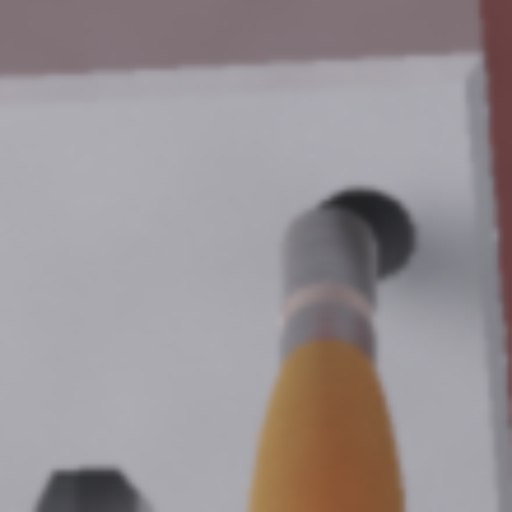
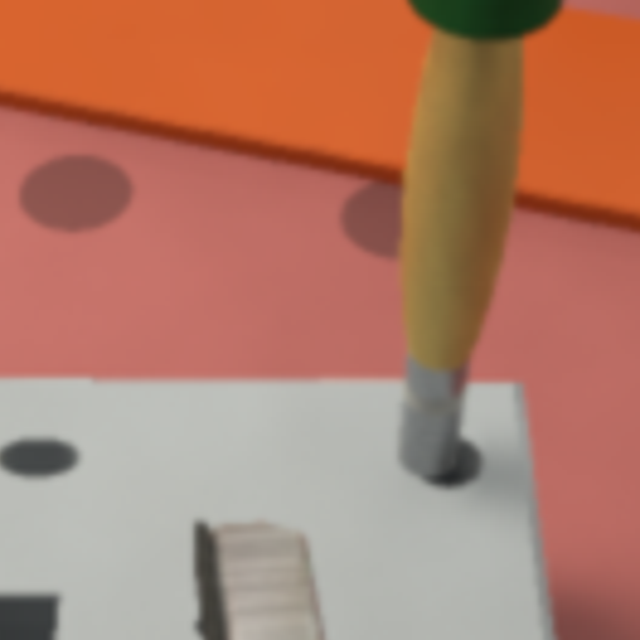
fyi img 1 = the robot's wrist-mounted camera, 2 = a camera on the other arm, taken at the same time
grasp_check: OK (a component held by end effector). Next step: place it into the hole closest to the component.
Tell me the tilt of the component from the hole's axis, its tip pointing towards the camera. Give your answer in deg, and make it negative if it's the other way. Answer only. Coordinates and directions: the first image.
1.1
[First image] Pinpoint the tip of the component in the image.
(329, 245)
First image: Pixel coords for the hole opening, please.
(362, 237)
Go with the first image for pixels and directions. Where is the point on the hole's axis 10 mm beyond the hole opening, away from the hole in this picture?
(362, 312)
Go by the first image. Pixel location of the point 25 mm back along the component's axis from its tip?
(327, 452)
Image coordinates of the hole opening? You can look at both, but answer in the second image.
(447, 460)
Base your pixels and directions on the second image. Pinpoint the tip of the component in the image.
(426, 455)
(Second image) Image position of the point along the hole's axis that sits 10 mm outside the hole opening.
(455, 397)
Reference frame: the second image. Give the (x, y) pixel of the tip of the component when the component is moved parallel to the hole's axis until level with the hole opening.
(425, 460)
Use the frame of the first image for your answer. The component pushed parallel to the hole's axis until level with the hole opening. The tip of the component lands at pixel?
(329, 239)
